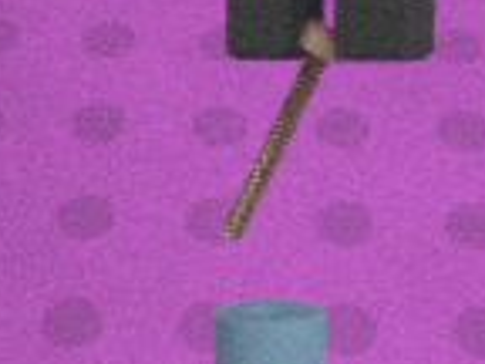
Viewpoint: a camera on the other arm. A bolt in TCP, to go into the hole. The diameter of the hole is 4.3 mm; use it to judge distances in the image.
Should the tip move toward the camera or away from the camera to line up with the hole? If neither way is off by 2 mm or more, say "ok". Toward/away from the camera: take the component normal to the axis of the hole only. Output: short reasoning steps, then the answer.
Tip at (231, 235), hole at (269, 310)
Gap along the axis ≈ 7.5 mm
Pushed straight in, it lands at (231, 296)
Its miss has a component of 13.7 px away from the camera
Scale that way ≈ 1.78 px/mm
Offset = 13.7 / 1.78 = 7.7 mm
=> Toward
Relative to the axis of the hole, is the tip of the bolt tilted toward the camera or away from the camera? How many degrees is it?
Away, 13 degrees
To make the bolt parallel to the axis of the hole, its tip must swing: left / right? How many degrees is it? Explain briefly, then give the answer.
Tip at (231, 235)
20 mm back along its center line: (302, 88)
If it were straight, that would be at (229, 66)
The difference has a component of 72.3 px right
At about 8.64 px/mm, that's 72.3 / 8.64 = 8.4 mm
Its tail end leans asin(8.4 / 20) = 25° that way, so its tip points left
=> Right, 25 degrees
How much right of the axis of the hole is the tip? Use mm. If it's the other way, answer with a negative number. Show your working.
Tip at (231, 235), hole at (269, 310)
Gap along the axis ≈ 7.5 mm
Pushed straight in, it lands at (231, 296)
Its miss has a component of 38.0 px left
Scale that way ≈ 8.42 px/mm
Offset = 38.0 / 8.42 = 4.5 mm
=> -4.5
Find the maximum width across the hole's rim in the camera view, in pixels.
37 px
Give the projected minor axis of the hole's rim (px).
8 px
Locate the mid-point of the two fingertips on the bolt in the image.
(329, 60)
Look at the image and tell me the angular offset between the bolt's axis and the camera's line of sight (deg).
69 degrees
